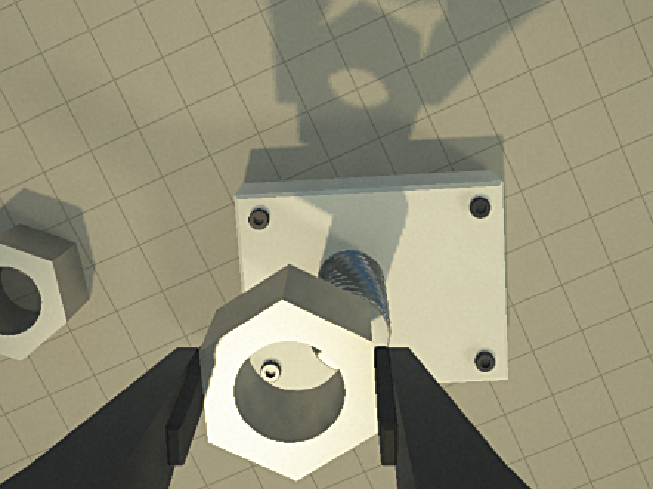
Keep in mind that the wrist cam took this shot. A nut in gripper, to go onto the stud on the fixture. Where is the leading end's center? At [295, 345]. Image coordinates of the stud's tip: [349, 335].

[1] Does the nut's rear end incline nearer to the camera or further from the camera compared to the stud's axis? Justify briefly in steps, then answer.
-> Leading end at [295, 345]
10 mm back along its center line: [291, 379]
If it were straight, that would be at [290, 376]
The difference has a component of 2.7 px further from the camera
At about 6.08 px/mm, that's 2.7 / 6.08 = 0.4 mm
Its rear end leans asin(0.4 / 10) = 2° that way, so its leading end points nearer to the camera
So: Further

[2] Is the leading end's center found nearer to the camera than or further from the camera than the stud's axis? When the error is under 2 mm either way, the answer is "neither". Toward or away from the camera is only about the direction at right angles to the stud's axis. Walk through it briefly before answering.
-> Leading end at [295, 345], stud at [349, 335]
Gap along the axis ≈ 11.2 mm
Pushed straight on, it lands at [301, 316]
Its miss has a component of 13.7 px nearer to the camera
Scale that way ≈ 5.08 px/mm
Offset = 13.7 / 5.08 = 2.7 mm
So: Nearer

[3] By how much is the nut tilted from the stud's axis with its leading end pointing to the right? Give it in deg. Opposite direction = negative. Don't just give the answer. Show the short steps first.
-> Leading end at [295, 345]
10 mm back along its center line: [291, 379]
If it were straight, that would be at [290, 376]
The difference has a component of 1.4 px to the right
At about 6.47 px/mm, that's 1.4 / 6.47 = 0.2 mm
Its rear end leans asin(0.2 / 10) = 1° that way, so its leading end points to the left
So: -1
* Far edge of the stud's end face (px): [345, 371]
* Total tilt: 3 degrees
